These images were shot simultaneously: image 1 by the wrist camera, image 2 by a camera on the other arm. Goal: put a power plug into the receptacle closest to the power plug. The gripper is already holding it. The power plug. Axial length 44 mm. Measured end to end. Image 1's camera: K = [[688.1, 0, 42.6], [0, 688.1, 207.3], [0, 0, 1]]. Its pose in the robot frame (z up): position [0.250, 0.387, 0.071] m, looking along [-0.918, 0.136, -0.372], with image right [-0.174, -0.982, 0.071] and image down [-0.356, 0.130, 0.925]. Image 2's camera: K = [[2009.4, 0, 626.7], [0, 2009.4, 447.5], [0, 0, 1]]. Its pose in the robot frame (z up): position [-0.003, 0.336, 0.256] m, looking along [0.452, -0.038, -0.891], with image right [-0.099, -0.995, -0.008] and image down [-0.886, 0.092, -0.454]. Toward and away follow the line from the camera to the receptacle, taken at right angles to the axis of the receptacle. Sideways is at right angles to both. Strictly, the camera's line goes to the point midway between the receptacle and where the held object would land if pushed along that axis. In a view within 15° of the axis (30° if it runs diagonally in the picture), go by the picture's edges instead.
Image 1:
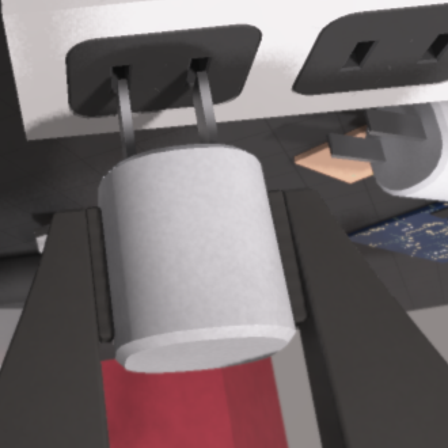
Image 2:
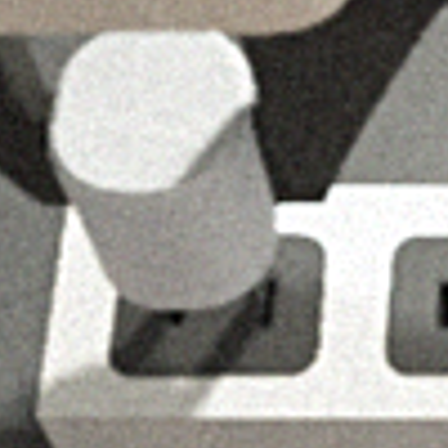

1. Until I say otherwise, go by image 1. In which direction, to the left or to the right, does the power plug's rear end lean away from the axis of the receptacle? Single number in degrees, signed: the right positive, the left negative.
0
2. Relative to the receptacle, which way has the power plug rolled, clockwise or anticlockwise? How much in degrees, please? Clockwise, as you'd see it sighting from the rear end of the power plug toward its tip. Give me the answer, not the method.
0 degrees
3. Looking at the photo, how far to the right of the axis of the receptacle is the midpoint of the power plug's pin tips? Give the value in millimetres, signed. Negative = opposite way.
0
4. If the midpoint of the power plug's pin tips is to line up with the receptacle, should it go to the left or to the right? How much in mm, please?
0 mm
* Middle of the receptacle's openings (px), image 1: (158, 76)
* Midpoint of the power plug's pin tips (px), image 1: (159, 84)
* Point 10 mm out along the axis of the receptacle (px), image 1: (167, 129)
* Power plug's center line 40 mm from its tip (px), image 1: (197, 325)
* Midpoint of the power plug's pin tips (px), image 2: (216, 297)
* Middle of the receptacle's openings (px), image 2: (218, 303)
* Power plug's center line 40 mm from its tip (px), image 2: (155, 127)
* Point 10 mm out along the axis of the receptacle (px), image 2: (205, 266)
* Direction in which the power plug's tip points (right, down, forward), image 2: [0.01, 0.46, 0.89]
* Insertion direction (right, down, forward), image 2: [0.01, 0.45, 0.89]
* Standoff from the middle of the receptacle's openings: 2 mm
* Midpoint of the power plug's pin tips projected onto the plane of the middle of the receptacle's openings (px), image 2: (218, 303)
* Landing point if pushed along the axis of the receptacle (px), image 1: (158, 75)
